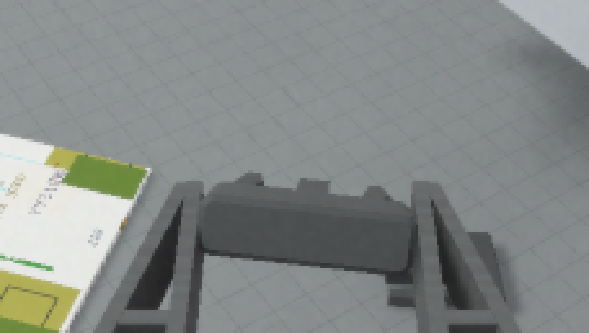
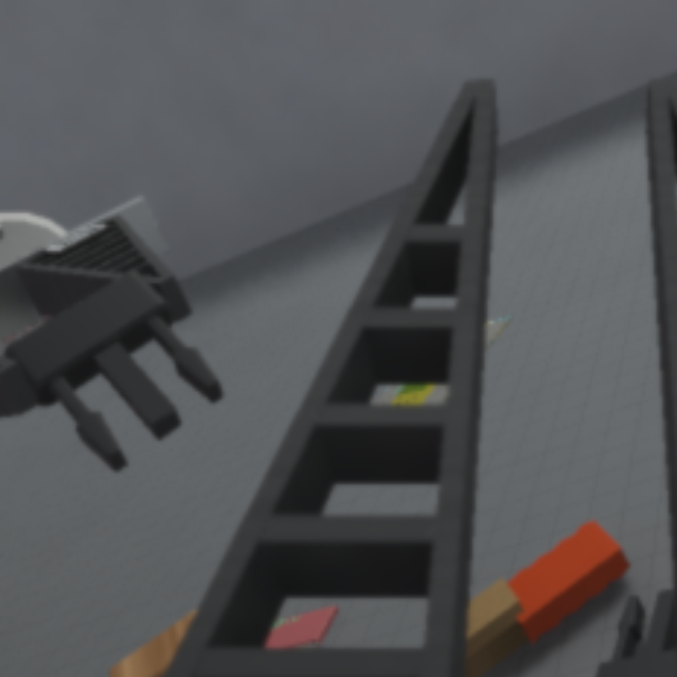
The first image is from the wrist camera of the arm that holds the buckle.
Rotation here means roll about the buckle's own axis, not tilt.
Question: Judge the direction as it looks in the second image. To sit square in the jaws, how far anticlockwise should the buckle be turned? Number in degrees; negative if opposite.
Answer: -6
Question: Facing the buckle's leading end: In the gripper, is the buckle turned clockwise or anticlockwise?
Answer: anticlockwise
